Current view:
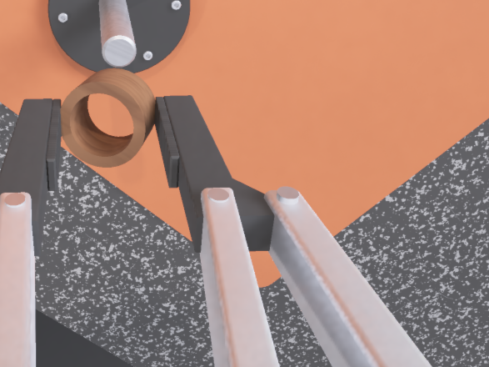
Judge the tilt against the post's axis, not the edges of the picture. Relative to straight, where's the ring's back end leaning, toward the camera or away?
It's leaning toward the camera.

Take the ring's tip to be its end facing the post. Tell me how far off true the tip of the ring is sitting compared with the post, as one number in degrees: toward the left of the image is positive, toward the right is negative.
-17°

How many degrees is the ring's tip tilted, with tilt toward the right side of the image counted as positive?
17°

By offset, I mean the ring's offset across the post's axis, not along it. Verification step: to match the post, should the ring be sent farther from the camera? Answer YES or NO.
YES

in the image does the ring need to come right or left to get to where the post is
right

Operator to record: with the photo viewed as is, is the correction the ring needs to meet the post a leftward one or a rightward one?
Rightward
